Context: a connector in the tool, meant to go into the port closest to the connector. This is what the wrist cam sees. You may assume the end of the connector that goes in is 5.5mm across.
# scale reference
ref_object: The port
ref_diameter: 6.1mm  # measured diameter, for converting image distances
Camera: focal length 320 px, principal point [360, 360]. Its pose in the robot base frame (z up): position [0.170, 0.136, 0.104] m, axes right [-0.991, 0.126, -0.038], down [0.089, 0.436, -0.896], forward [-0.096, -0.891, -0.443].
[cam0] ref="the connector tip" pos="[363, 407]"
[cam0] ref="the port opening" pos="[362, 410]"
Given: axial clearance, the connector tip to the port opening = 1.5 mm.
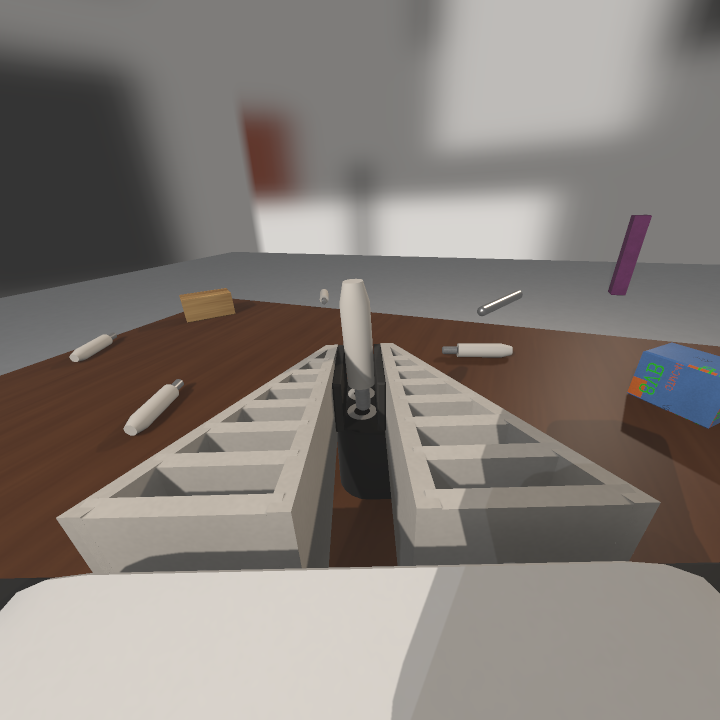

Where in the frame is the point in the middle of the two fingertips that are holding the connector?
[360, 364]
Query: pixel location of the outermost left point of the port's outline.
[354, 411]
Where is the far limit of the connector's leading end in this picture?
[363, 404]
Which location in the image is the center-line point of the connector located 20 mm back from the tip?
[359, 360]
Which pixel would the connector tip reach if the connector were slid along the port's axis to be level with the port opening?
[363, 410]
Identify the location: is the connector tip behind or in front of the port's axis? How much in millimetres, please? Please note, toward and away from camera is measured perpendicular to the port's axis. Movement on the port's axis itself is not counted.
0.0 mm
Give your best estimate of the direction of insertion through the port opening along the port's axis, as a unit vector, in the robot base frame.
[0.00, 0.00, -1.00]
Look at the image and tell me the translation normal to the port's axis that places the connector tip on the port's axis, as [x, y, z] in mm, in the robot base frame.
[0.6, 0.0, 0.0]
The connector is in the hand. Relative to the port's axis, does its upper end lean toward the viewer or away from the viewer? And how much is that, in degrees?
0 deg
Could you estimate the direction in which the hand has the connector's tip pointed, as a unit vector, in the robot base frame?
[-0.04, 0.00, -1.00]
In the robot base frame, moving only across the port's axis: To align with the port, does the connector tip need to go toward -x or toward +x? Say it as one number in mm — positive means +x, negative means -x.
0.6
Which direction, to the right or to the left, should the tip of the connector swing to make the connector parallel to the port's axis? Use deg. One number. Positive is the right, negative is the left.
-2
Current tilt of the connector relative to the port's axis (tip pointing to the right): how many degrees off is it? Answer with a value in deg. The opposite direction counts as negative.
2
